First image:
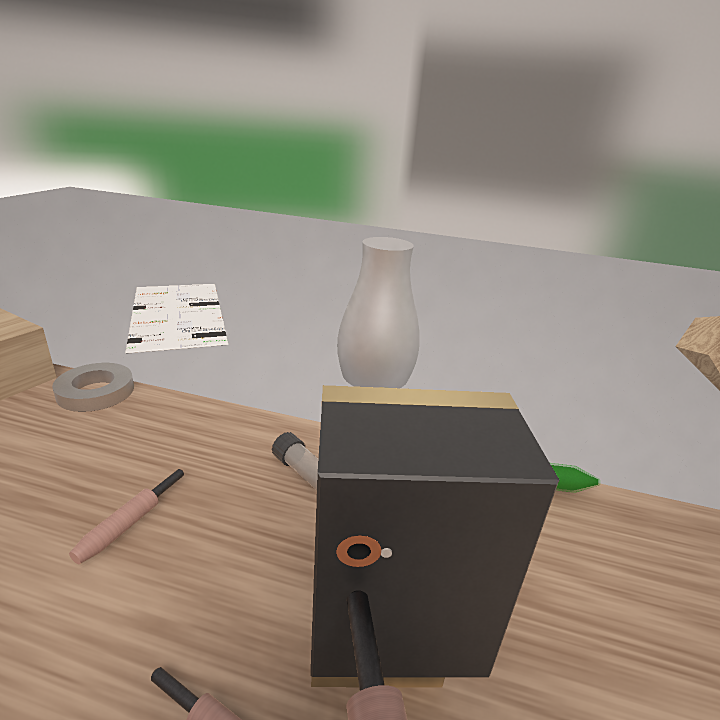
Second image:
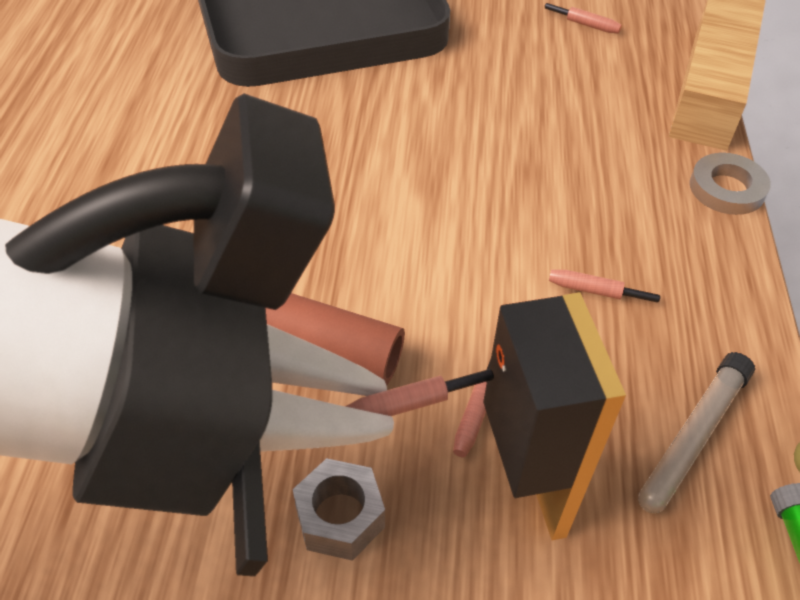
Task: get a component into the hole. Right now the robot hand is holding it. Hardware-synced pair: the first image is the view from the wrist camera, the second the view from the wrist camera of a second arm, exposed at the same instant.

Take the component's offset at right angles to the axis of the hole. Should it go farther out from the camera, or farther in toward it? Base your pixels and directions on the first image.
Farther in toward the camera, 9.7 mm.
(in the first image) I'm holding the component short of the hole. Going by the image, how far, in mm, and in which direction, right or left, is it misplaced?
0.7 mm, left
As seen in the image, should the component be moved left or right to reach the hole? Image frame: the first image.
Right
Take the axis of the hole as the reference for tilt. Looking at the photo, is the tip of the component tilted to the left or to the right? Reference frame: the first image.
To the left.
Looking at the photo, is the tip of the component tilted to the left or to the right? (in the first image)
To the left.
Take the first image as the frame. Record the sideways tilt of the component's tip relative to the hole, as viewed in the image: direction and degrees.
Left, 7.1°
